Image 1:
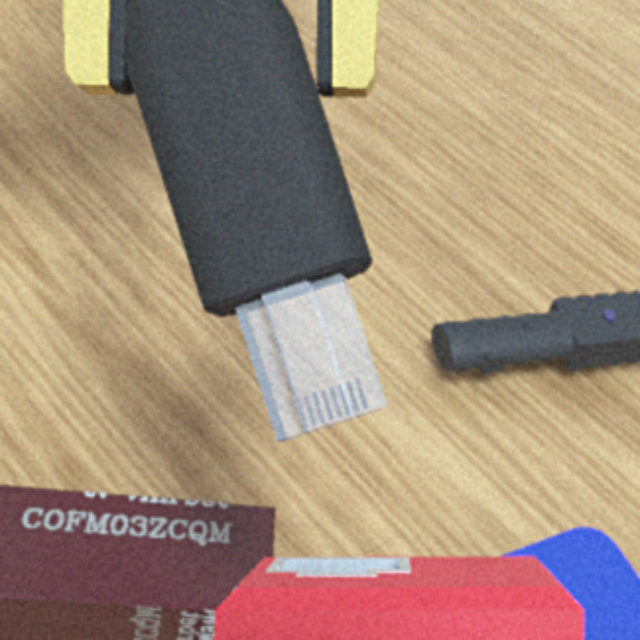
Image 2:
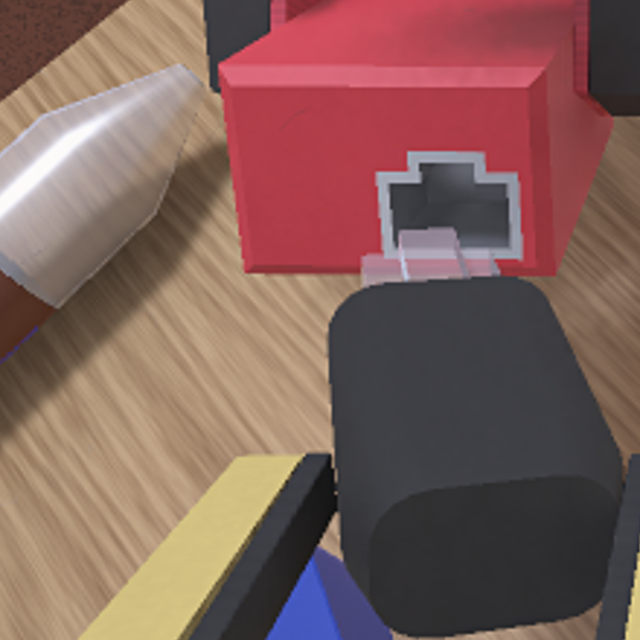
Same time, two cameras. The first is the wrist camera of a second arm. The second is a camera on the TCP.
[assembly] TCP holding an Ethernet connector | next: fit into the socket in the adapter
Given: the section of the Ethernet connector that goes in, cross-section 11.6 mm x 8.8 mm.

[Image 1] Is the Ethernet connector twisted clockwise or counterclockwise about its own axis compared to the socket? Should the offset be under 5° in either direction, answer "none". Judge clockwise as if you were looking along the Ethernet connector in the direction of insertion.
none
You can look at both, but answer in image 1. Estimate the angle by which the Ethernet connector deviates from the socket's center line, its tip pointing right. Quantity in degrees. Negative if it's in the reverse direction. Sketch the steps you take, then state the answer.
Tip at (334, 424)
30 mm back along its center line: (249, 159)
If it were straight, that would be at (336, 147)
The difference has a component of 86.8 px left
At about 9.31 px/mm, that's 86.8 / 9.31 = 9.3 mm
Its tail end leans asin(9.3 / 30) = 18° that way, so its tip points right
Final answer: 18
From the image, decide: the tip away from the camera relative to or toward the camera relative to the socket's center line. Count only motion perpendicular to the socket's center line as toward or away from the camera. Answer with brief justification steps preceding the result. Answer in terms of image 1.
Image 1: tip at (334, 424), socket at (340, 564)
Image 2: tip at (427, 284), socket at (450, 216)
Let g be the gap along the axis, d the offset away from image 1's camera, and s the offset to the right in image 1
s ≈ -0.8 mm
In image 1 it looks 14.7 mm out along the axis: 0.99 g + 0.15 d = 14.7
In image 2 it looks 6.5 mm out along the axis: 0.39 g + 0.73 d + 0.56 s = 6.5
Solving: g = 14.6 mm, d = 1.7 mm
Final answer: Away
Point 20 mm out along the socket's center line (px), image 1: (342, 372)
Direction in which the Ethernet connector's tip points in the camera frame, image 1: [0.31, 0.95, -0.04]
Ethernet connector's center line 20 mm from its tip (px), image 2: (449, 370)
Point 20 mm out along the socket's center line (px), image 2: (402, 290)
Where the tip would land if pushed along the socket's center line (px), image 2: (459, 231)
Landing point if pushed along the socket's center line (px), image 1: (333, 562)
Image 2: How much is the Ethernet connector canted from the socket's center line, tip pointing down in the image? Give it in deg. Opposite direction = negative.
0
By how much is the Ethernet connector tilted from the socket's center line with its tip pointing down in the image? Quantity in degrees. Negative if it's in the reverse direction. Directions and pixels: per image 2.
0
